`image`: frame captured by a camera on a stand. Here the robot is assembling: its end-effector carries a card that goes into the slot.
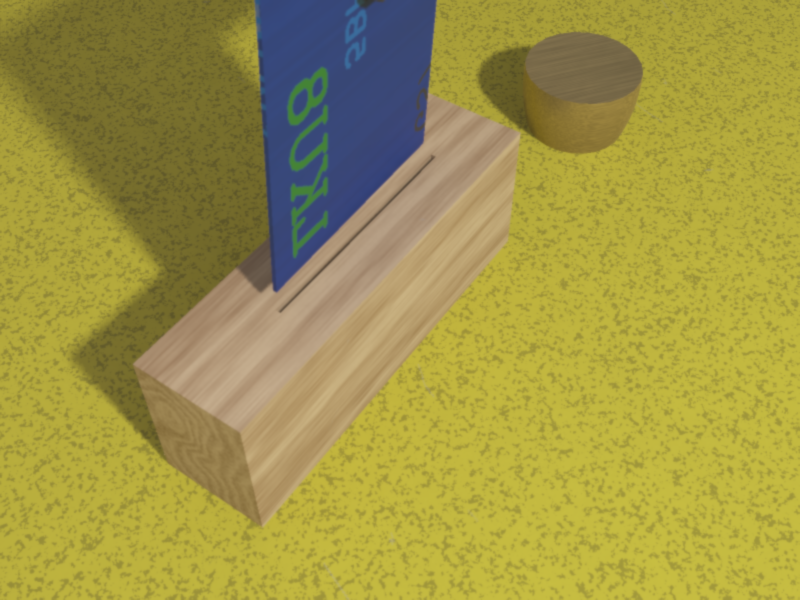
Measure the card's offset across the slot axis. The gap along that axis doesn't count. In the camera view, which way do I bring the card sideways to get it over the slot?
To the right
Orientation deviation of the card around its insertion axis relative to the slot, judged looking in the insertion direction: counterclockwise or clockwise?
counterclockwise
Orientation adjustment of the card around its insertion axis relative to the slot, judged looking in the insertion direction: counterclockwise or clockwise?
clockwise
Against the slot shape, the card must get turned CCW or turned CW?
CW
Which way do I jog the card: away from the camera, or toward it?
toward
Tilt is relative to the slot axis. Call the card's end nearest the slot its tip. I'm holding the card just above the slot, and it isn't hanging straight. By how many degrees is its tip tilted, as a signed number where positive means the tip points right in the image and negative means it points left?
-3°
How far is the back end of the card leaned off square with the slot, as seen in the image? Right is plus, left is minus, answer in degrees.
3°
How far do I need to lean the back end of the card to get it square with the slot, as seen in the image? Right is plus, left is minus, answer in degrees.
-3°
